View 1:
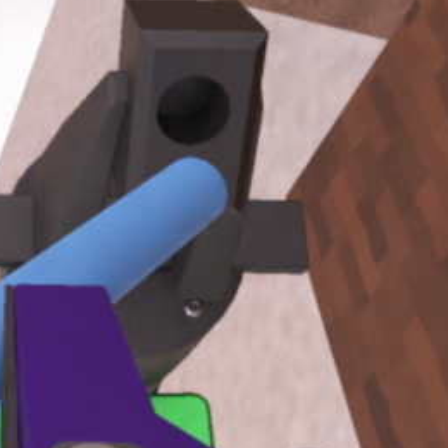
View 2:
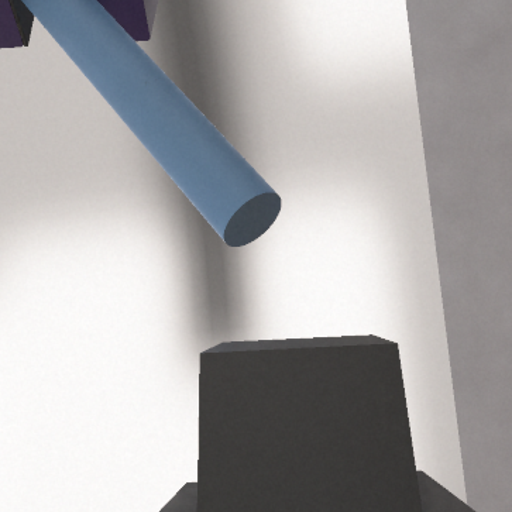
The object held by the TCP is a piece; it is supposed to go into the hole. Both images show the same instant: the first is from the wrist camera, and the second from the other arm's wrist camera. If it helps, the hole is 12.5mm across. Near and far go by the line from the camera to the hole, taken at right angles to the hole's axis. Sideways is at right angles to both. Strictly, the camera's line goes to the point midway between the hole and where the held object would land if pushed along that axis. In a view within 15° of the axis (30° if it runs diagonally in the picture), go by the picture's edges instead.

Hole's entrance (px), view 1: (193, 111)
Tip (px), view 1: (194, 190)
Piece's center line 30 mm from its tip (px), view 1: (96, 264)
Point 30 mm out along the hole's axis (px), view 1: (231, 180)
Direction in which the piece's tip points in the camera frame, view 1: [0.58, -0.34, 0.74]
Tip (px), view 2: (253, 220)
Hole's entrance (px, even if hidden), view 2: (292, 405)
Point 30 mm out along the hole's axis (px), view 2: (281, 209)
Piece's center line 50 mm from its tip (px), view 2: (87, 33)
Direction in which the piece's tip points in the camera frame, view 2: [0.59, 0.57, -0.57]
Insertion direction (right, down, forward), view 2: [0.04, 0.73, -0.68]
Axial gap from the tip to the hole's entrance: 26.1 mm
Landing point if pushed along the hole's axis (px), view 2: (258, 395)
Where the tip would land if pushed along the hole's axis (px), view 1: (166, 129)

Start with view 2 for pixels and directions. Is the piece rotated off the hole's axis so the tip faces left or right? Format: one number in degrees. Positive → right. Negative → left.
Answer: 34.1

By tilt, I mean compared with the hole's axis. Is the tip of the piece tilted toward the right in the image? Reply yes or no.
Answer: yes

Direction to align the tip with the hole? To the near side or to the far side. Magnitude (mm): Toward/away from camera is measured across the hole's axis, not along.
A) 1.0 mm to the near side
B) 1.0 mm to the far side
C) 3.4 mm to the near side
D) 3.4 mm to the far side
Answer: D

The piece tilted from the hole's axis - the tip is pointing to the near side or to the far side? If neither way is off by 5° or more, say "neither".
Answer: neither

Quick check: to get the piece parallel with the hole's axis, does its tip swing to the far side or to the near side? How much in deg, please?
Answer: Far side, 1.4°

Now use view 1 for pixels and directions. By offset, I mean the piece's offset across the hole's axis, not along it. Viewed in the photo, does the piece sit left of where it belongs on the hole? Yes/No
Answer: Yes

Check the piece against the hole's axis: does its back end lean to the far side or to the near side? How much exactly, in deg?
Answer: Near side, 19.6°

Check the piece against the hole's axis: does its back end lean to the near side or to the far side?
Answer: Near side

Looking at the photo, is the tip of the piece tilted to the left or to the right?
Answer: To the right.

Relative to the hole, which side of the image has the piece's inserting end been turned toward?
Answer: Right
